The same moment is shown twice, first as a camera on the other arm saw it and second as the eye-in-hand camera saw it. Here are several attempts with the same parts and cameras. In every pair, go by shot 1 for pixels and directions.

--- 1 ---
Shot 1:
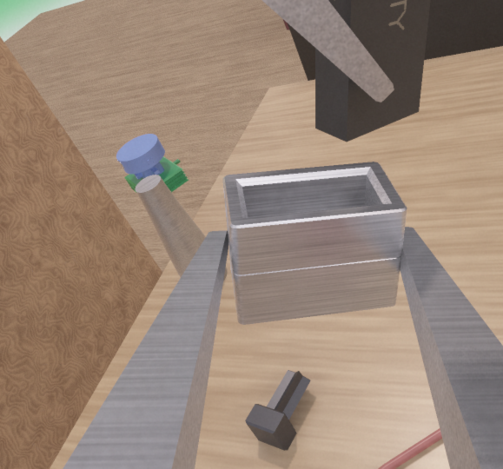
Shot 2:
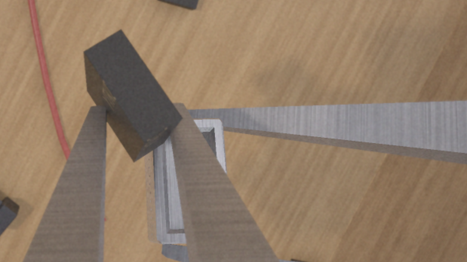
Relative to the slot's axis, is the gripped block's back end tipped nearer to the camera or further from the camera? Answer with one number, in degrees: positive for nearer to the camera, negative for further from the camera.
0
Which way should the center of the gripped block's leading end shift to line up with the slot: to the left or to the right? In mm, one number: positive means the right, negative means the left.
-11.2
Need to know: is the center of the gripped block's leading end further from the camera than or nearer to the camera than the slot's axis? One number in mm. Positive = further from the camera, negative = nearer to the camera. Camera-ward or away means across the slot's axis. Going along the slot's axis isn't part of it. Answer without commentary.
+21.1
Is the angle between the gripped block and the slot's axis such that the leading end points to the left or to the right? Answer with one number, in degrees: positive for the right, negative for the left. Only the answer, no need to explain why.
+1
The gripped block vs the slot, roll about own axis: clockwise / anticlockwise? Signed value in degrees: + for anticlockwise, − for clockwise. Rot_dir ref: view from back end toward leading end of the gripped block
+31
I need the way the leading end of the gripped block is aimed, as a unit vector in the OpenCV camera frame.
[0.02, 0.83, 0.56]
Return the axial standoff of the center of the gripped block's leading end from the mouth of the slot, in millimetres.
5.9 mm

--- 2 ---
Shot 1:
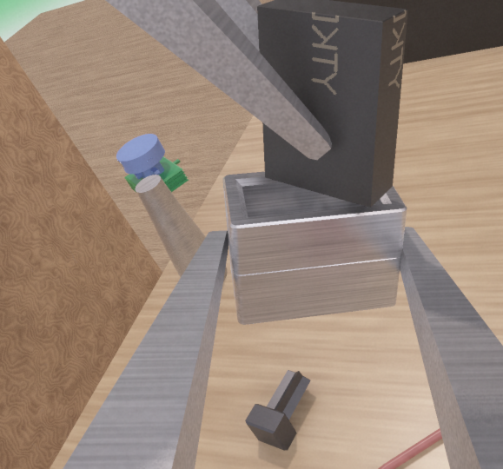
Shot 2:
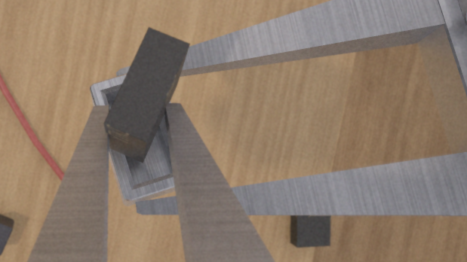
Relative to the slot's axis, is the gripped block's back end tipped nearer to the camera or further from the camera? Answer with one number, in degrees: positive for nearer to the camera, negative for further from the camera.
-1
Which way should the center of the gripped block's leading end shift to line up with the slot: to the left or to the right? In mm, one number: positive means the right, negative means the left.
-3.2
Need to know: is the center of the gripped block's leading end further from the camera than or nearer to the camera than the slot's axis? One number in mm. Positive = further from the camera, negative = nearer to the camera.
-0.8
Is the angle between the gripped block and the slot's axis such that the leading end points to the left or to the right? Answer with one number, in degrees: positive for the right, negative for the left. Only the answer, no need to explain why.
0
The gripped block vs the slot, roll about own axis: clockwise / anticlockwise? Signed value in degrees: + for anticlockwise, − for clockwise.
-42
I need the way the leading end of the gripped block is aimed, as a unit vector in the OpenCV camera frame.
[0.02, 0.84, 0.55]
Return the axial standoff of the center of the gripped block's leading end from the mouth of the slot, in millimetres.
2.4 mm

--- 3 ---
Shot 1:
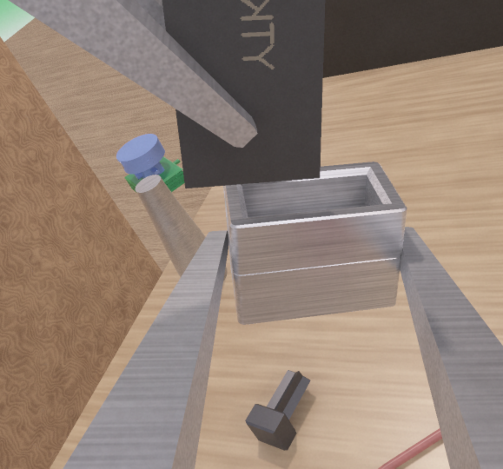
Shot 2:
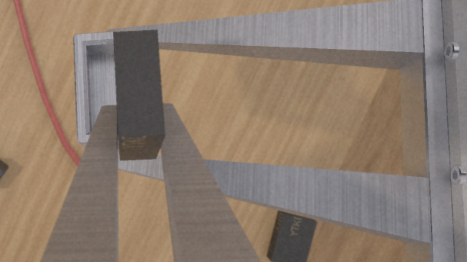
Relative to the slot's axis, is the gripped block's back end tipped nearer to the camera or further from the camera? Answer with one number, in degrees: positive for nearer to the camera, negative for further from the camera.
+1
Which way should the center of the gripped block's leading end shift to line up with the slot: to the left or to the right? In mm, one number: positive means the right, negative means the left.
+11.0
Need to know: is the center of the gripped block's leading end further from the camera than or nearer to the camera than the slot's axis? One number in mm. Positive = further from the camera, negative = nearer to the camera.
-8.3
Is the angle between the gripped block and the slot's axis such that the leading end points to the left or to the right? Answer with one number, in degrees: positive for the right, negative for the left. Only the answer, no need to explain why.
-1
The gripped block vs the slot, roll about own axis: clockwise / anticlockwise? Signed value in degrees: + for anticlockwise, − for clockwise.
-1
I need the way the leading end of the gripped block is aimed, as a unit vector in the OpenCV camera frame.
[0.00, 0.82, 0.57]
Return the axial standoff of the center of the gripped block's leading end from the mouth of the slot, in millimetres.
9.2 mm
